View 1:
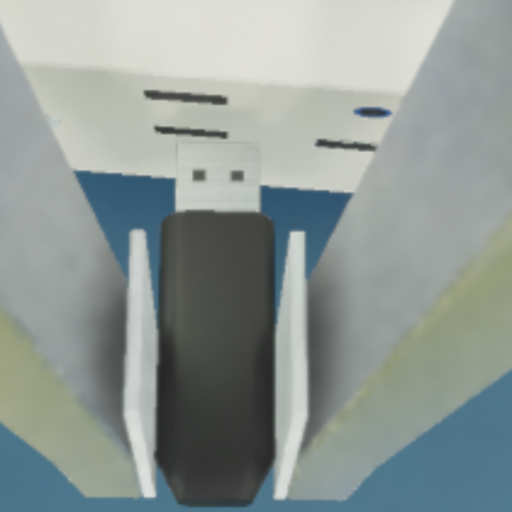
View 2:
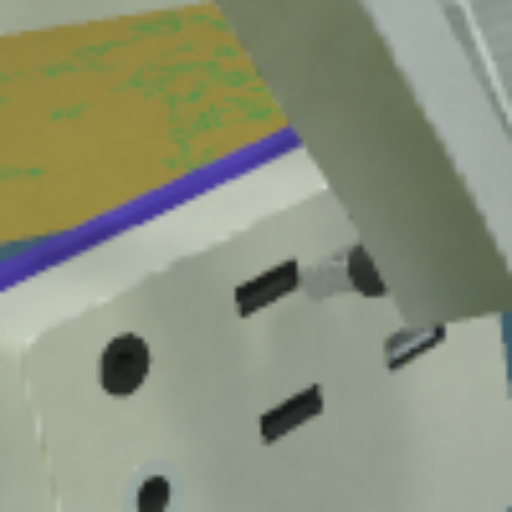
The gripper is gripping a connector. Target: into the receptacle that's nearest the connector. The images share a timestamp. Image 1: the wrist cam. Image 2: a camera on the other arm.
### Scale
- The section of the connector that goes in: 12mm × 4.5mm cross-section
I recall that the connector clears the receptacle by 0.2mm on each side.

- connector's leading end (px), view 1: (218, 149)
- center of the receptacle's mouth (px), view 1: (186, 97)
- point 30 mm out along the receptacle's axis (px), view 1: (168, 300)
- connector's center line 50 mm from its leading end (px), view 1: (214, 479)
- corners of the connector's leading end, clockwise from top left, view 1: (176, 140), (260, 141), (258, 158), (177, 157)
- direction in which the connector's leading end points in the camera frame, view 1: [0.02, -0.96, 0.29]
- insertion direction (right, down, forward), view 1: [0.09, -1.00, -0.04]
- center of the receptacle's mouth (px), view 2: (268, 287)
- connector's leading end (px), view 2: (329, 272)
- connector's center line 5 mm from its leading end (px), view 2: (352, 266)
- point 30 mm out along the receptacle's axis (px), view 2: (418, 329)
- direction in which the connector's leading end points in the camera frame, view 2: [-0.65, 0.17, 0.74]
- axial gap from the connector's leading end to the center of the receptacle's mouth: 7.5 mm
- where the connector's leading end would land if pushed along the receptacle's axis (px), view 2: (293, 263)
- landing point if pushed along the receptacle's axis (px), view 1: (223, 97)

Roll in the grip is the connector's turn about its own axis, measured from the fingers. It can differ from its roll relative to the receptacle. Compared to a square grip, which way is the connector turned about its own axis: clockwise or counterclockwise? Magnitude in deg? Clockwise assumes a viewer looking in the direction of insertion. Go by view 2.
0°

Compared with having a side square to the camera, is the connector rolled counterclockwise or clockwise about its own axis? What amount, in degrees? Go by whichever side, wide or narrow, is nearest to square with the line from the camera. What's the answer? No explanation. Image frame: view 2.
counterclockwise, 12°

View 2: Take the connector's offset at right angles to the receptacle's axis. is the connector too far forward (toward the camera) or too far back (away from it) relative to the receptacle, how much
too far back, 3.6 mm

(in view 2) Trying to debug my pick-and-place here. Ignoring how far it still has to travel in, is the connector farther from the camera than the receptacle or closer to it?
Farther

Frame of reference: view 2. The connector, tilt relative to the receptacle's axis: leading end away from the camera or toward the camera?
away

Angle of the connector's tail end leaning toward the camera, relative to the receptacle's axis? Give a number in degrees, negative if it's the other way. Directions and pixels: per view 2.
7

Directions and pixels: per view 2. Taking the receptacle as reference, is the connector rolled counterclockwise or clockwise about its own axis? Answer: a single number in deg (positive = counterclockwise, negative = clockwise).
0
